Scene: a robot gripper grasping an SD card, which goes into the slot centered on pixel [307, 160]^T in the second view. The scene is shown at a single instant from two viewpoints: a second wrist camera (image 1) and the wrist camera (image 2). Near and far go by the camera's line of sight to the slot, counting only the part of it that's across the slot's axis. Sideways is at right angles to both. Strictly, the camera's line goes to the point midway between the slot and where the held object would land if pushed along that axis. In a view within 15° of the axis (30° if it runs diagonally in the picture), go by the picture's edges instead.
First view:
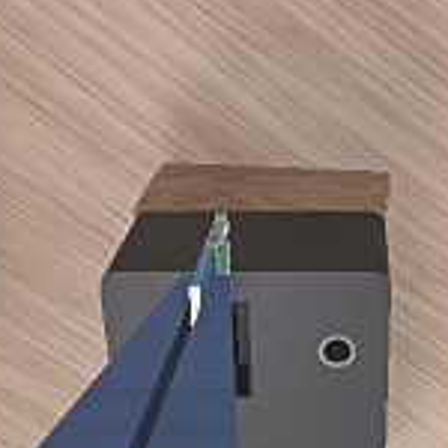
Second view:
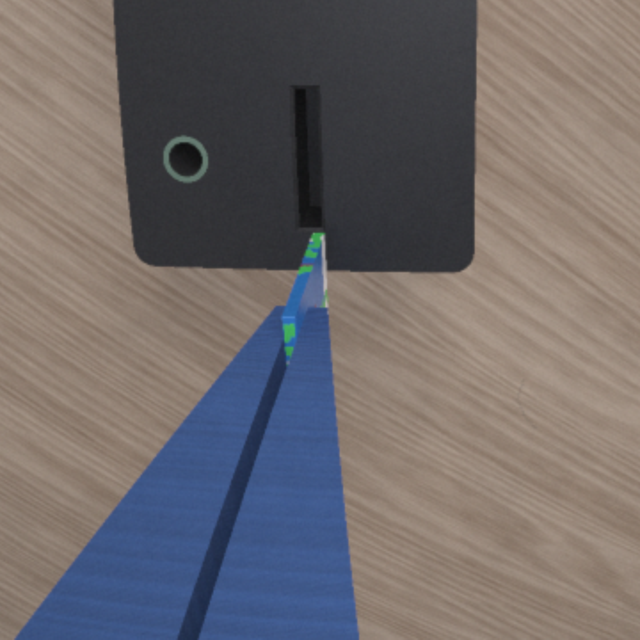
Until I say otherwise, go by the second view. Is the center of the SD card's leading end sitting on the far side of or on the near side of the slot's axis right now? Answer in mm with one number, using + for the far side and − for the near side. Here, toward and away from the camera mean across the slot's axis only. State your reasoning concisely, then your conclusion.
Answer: The second view: leading end at (321, 291), slot at (307, 160)
The first view: leading end at (224, 262), slot at (238, 351)
Let g be the gap along the axis, d the offset away from the second view's camera, and s the offset to the right in the second view
s ≈ 12.3 mm
In the second view it looks 19.7 mm out along the axis: 0.33 g + 0.94 d - 0.1 s = 19.7
In the first view it looks -18.1 mm out along the axis: 0.6 g - 0.78 d - 0.18 s = -18.1
Solving: g = 1.7 mm, d = 21.7 mm
Final answer: 21.7
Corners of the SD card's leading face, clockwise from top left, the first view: (217, 212), (227, 212), (231, 310), (221, 310)
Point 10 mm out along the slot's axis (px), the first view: (232, 379)
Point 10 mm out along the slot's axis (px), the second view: (297, 177)
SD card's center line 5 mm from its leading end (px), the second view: (318, 303)
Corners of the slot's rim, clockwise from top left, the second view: (293, 89), (316, 89), (321, 228), (299, 228)
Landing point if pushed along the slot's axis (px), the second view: (323, 287)
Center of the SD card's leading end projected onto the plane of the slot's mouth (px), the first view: (225, 258)
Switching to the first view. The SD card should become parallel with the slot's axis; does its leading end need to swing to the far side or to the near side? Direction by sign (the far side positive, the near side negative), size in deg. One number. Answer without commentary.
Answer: -3
